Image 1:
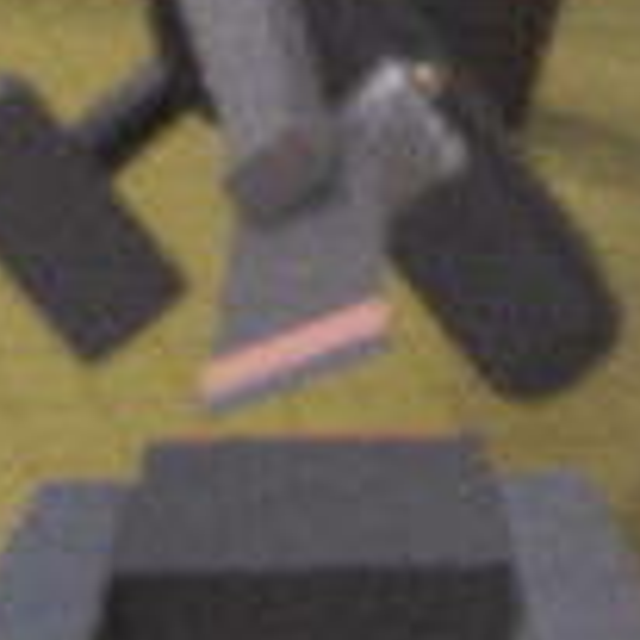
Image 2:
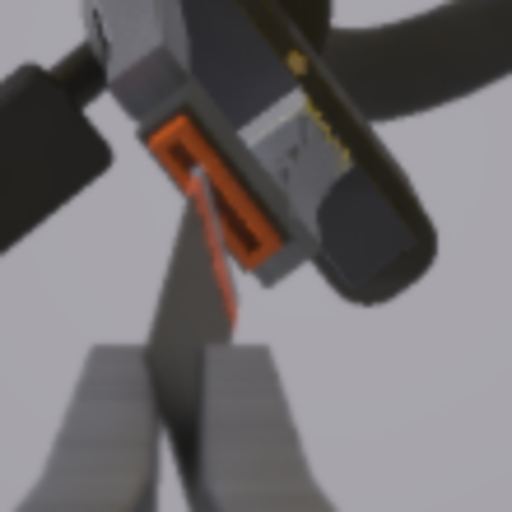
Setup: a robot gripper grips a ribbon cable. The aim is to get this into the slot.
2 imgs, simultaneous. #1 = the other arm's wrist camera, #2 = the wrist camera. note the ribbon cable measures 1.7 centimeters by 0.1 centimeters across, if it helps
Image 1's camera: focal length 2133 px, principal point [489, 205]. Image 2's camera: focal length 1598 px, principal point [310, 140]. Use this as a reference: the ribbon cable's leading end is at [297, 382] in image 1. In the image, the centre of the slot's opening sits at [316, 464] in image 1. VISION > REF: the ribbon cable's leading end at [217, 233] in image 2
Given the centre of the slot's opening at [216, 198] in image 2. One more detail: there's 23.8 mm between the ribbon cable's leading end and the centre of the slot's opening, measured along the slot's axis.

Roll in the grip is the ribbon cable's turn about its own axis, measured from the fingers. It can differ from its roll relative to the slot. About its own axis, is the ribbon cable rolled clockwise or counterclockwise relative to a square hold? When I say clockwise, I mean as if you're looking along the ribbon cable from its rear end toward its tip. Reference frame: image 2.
counterclockwise

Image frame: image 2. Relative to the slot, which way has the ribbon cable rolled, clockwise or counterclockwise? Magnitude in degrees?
22 deg clockwise

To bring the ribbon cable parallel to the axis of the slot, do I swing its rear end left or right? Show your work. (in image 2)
Tip at [217, 233]
50 mm back along its center line: [176, 430]
If it were straight, that would be at [224, 397]
The difference has a component of 48.7 px left
At about 11.62 px/mm, that's 48.7 / 11.62 = 4.2 mm
Its rear end leans asin(4.2 / 50) = 5° that way, so its tip points right
Final answer: right

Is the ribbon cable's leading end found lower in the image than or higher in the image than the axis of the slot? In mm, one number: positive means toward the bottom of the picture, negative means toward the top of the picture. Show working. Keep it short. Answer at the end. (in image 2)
Tip at [217, 233], slot at [216, 198]
Gap along the axis ≈ 23.8 mm
Pushed straight in, it lands at [214, 182]
Its miss has a component of 15.9 px toward the top of the picture
Scale that way ≈ 7.38 px/mm
Offset = 15.9 / 7.38 = 2.2 mm
Final answer: -2.2

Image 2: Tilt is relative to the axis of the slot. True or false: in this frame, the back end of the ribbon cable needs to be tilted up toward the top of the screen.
True

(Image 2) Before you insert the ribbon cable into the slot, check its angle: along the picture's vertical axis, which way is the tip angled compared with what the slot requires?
Up
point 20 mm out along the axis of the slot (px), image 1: [317, 383]
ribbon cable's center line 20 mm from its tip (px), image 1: [299, 297]
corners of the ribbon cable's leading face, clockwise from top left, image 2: [193, 167], [202, 165], [239, 298], [231, 300]
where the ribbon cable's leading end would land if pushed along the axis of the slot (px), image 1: [292, 479]
